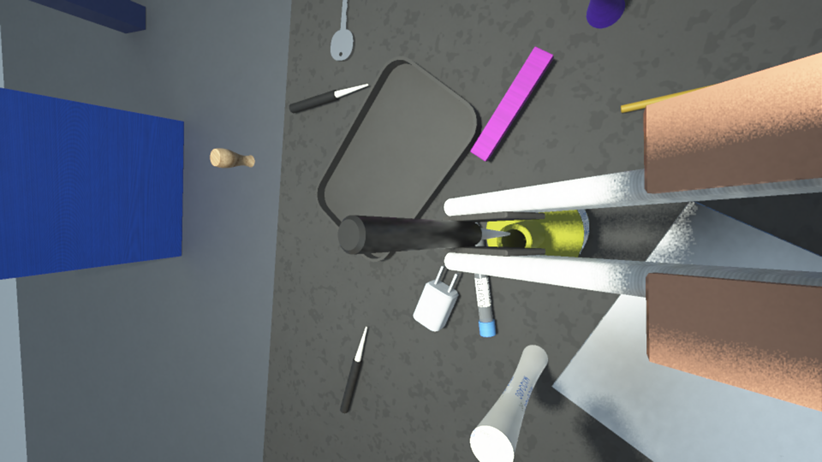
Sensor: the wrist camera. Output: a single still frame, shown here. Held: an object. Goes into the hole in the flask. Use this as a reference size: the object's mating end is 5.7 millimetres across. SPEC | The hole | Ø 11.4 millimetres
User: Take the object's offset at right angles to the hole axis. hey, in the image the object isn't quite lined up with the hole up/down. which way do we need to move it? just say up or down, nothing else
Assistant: down
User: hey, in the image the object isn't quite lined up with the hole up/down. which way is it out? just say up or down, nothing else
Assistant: up
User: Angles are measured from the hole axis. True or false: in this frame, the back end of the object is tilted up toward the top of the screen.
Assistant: True
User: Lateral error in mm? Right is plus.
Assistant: -1 mm
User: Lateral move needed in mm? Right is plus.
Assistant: 1 mm
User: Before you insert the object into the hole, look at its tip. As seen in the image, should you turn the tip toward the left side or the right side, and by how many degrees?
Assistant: The left side, 7.3 degrees
